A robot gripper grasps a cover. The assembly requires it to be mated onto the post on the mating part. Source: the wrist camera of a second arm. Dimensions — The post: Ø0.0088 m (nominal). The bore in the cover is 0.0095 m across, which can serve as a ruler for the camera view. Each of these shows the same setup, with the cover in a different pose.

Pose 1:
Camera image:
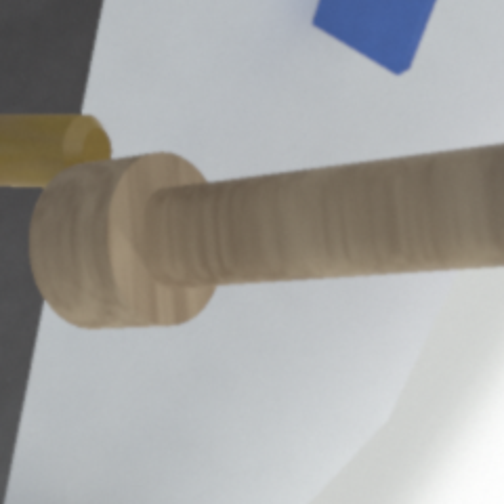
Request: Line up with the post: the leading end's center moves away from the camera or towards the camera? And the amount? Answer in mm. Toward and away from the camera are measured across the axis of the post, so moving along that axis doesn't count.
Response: Away, 2.8 mm
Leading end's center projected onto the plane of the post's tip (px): (77, 244)
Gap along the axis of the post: 1.9 mm

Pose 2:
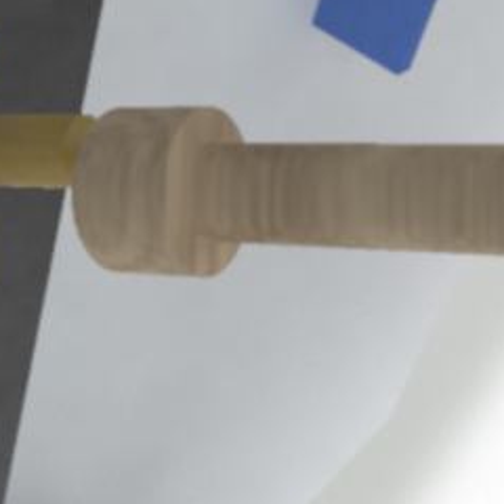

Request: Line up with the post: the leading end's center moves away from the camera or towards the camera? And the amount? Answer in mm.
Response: Away, 1.6 mm
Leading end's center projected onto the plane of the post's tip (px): (87, 188)
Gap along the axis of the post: 4.7 mm

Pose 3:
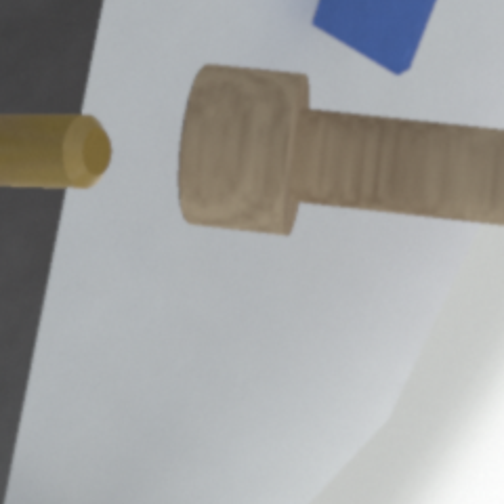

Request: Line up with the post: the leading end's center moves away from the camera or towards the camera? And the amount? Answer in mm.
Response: Towards, 3.4 mm
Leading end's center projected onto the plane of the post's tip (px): (114, 142)
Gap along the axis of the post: 11.6 mm

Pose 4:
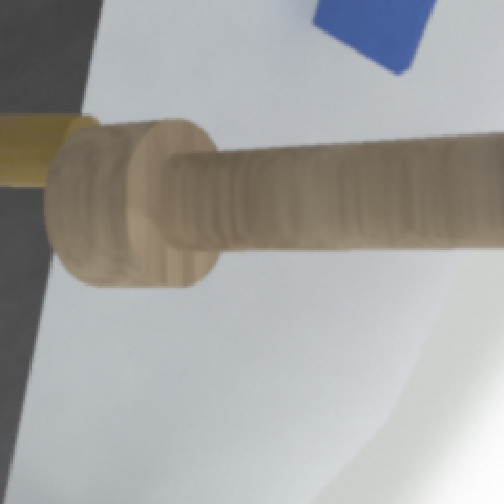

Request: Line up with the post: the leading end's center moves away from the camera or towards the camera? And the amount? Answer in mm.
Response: Away, 0.5 mm
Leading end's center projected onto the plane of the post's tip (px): (92, 205)
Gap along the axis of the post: 1.3 mm

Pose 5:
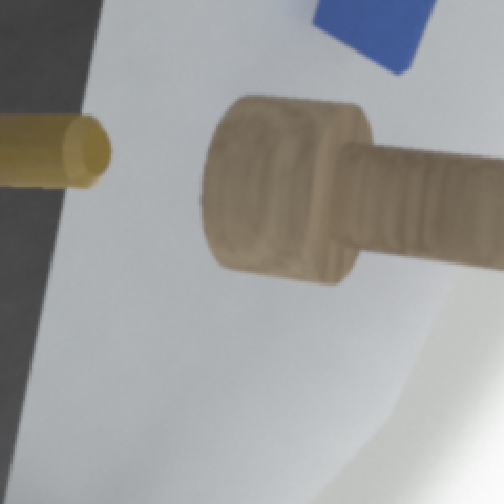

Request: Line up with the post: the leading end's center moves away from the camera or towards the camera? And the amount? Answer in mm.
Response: Away, 3.4 mm
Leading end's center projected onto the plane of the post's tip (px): (78, 177)
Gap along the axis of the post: 21.3 mm

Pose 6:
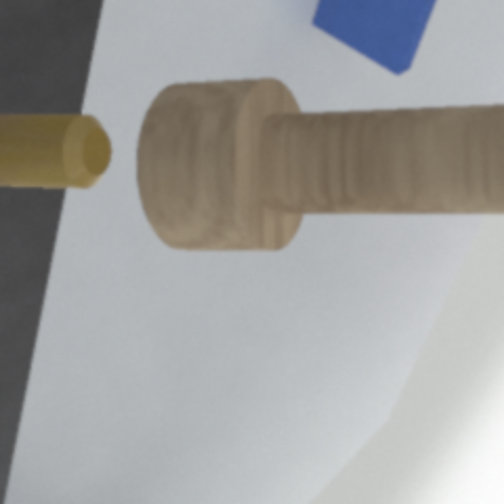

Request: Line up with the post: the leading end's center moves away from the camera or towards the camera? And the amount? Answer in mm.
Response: Away, 0.6 mm
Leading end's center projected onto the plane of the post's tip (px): (94, 164)
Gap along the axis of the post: 11.9 mm

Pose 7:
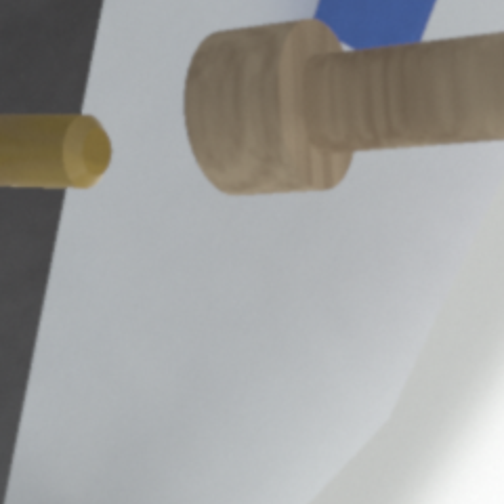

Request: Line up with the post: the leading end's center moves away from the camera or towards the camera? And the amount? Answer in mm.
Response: Towards, 2.9 mm
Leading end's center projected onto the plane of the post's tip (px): (112, 113)
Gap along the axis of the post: 16.1 mm
